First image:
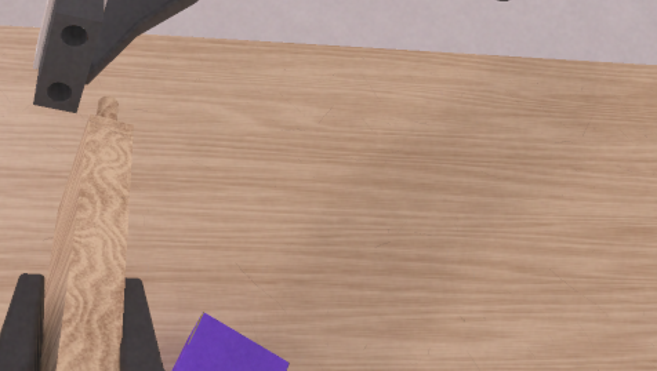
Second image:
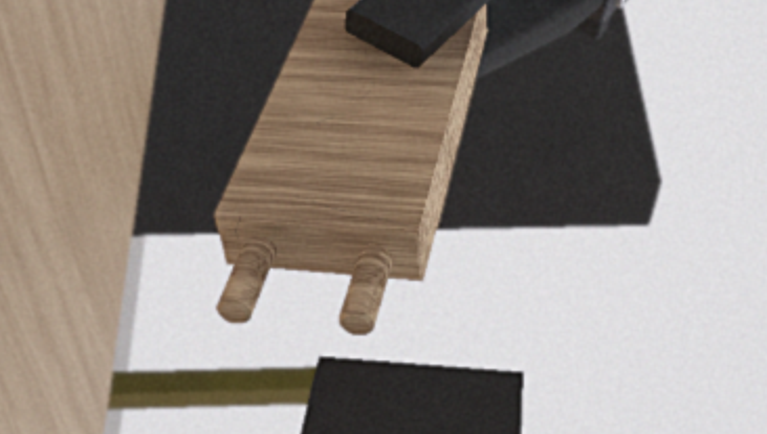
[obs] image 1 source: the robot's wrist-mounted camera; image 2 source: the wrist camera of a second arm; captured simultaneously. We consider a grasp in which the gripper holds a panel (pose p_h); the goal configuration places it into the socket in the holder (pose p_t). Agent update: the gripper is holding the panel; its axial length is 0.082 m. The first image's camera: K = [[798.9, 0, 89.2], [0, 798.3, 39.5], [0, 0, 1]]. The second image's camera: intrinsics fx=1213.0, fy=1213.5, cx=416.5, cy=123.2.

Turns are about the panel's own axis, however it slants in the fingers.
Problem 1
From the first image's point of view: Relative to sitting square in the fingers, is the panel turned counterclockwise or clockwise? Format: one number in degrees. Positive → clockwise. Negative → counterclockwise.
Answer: 13

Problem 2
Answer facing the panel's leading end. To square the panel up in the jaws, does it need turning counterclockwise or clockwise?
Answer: clockwise

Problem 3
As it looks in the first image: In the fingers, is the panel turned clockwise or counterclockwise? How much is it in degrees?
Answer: 13 deg clockwise

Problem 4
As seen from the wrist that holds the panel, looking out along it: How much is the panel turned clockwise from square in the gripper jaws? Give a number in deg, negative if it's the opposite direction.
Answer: 13
